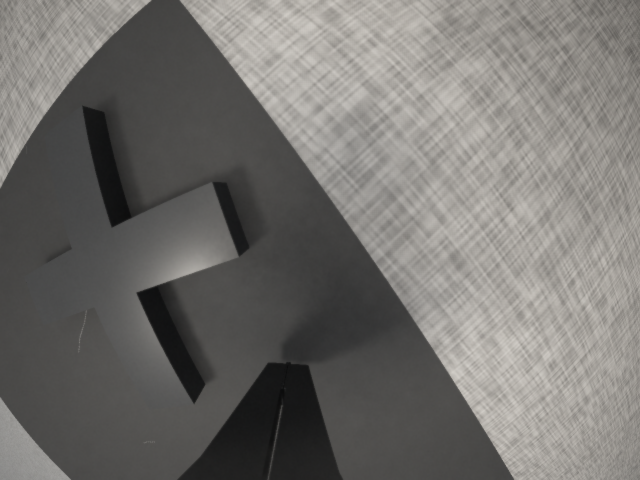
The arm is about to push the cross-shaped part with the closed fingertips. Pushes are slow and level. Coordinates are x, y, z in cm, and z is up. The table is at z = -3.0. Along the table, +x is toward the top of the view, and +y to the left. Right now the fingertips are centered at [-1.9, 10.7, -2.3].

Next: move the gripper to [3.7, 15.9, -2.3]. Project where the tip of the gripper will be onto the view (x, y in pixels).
[138, 213]

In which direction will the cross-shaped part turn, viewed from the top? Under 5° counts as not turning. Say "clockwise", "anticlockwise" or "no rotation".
anticlockwise

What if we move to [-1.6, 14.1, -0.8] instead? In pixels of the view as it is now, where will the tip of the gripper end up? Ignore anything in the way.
[182, 377]

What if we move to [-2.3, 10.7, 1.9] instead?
[273, 467]

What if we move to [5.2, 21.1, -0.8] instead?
[20, 182]
